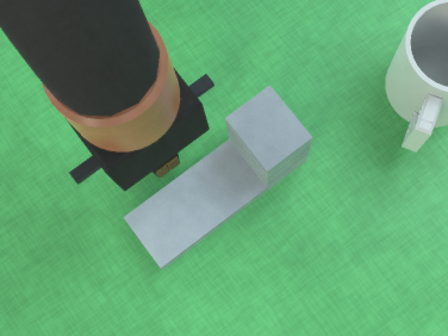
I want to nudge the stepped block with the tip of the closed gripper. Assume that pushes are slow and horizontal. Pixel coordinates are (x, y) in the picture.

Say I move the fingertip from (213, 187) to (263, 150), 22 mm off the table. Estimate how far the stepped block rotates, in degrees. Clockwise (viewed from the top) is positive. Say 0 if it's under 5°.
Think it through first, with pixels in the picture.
In the picture, it goes mostly right.
The center of mass is at (242, 163).
The push's line passes through the center of mass.
Pushing right, through the center of mass, slides it with almost no turn.
Answer: 0
